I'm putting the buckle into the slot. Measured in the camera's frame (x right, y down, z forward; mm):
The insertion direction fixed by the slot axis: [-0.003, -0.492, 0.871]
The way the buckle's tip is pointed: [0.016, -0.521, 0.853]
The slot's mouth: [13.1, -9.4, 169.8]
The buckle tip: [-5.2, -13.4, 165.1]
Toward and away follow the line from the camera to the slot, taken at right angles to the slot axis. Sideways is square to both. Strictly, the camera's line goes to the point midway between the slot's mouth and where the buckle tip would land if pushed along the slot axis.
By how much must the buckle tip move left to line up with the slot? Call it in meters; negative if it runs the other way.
-0.0179
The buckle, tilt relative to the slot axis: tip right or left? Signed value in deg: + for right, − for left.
1
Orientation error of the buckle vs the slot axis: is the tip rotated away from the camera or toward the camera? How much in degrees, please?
Toward, 2°
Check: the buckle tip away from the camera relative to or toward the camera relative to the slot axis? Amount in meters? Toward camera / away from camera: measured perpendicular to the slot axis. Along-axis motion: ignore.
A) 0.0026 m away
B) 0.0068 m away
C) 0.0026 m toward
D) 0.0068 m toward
D
